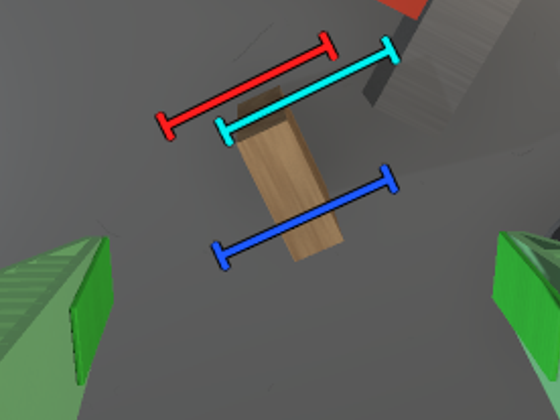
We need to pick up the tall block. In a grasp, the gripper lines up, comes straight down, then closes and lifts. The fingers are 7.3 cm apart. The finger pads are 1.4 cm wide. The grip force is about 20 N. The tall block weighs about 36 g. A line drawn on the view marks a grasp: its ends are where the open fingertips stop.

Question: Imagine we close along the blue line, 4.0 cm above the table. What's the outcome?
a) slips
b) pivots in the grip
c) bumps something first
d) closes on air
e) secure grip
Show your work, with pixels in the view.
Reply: Open fingertips: [220, 256] and [389, 179]
Way in: clear.
The fingers overlap it by 2.2 cm from their tips.
Width at the pads: 1.9 cm
Once gripped, the pads press on it head-on.
Weight: about 36 g
Center of mass: [286, 167], 2.1 cm horizontally from the middle of where it's gripped
The pads can hold that.
Answer: e
